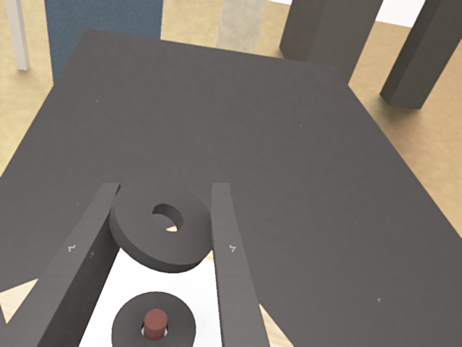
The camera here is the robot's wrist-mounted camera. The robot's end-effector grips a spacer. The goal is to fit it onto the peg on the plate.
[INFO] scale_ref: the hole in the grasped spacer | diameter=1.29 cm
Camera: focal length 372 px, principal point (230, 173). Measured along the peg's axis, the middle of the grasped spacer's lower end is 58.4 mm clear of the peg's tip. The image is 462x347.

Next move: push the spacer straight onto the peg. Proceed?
No. Swing the spacer's rear end 20 deg left, pivoting on its bottom. Move the spacer 0.003 m right and 0.004 m closer to the camera. Then push it straight on.
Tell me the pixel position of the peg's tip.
(156, 317)
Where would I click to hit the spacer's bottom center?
(161, 227)
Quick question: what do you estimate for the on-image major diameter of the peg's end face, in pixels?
15 px
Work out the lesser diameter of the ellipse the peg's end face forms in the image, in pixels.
14 px
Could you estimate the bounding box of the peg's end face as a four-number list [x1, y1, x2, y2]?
[148, 310, 163, 324]
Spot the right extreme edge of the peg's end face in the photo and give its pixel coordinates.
(163, 317)
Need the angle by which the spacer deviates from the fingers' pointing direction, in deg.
91 deg
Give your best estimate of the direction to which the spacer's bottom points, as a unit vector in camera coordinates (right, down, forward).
[-0.51, 0.68, 0.53]
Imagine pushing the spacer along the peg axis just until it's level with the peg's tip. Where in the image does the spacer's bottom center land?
(151, 309)
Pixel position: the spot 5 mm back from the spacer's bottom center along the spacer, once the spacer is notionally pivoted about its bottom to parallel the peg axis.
(162, 218)
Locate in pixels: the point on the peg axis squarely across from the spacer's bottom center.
(167, 235)
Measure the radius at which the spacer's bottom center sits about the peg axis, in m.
0.005 m
